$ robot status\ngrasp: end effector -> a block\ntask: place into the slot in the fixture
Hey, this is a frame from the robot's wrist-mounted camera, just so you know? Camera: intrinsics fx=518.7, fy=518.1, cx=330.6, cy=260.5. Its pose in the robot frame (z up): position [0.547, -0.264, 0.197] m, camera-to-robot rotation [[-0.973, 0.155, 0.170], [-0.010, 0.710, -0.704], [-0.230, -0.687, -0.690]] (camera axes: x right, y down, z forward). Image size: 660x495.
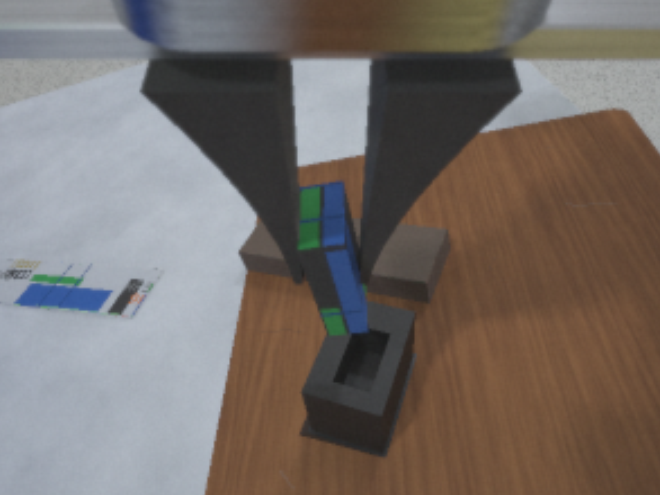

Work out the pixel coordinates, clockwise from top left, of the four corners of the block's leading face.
[328, 276], [364, 271], [368, 331], [327, 336]

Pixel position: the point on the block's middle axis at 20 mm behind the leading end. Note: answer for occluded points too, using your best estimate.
[335, 263]

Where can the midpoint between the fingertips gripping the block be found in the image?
[331, 272]

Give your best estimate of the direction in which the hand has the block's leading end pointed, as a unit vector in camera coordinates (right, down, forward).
[0.20, 0.65, 0.74]

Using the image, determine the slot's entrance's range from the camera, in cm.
19.9 cm

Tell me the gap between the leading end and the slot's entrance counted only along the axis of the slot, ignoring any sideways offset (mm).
34.2

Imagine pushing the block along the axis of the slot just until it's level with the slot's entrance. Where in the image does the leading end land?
[353, 357]

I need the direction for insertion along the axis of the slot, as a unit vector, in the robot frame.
[0.14, -0.05, -0.99]

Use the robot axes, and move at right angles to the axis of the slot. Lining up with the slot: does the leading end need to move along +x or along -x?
-x

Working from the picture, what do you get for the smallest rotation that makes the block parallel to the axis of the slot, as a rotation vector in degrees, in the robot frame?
[1, -6, 0]

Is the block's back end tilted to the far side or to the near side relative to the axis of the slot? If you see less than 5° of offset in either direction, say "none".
none

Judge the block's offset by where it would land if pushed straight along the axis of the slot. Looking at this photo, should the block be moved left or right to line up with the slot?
It should be moved right.

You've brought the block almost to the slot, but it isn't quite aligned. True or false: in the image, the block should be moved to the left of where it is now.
False

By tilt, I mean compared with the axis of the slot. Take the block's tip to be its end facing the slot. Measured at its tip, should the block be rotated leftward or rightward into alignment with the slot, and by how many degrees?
Leftward, 6.0°

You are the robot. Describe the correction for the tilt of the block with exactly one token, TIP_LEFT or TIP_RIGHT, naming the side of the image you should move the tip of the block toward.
TIP_LEFT

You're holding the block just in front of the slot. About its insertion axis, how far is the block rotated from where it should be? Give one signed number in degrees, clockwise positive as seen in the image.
-20.5°

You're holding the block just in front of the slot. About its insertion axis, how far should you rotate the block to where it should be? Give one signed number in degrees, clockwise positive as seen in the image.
+20.5°

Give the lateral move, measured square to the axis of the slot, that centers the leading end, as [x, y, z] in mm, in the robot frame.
[-3.4, 0.0, -0.5]
